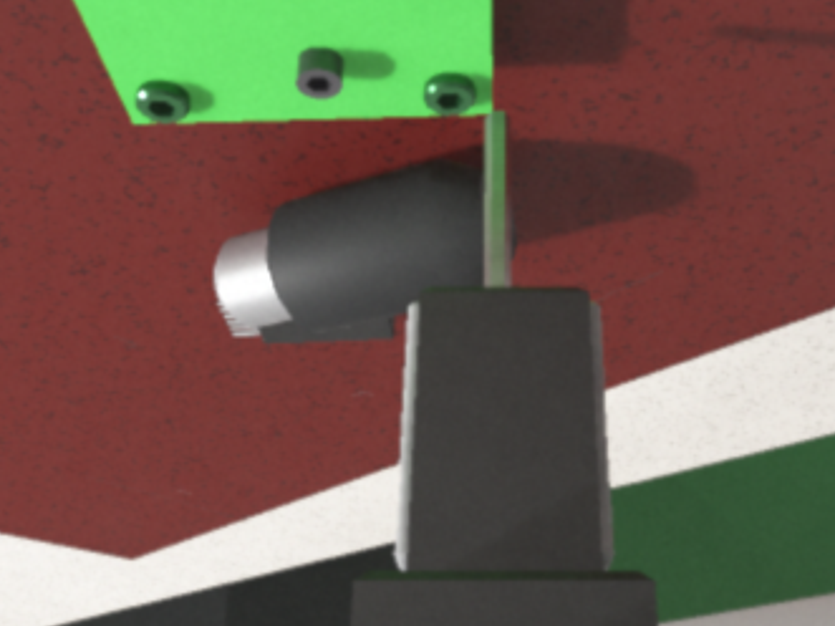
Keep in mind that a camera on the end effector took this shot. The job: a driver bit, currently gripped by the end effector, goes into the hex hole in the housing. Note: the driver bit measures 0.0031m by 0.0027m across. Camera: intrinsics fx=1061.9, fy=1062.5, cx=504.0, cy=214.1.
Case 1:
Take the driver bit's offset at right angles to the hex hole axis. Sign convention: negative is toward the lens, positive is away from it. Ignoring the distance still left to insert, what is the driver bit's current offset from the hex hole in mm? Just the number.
1.5
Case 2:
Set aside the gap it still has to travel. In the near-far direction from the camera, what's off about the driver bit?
It's too far from the camera.
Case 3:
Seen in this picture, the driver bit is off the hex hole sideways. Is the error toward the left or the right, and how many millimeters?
Toward the right, 22.2 mm
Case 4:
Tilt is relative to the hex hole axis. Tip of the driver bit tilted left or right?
Right
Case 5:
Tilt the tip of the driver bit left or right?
Left
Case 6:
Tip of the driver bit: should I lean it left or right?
Left.
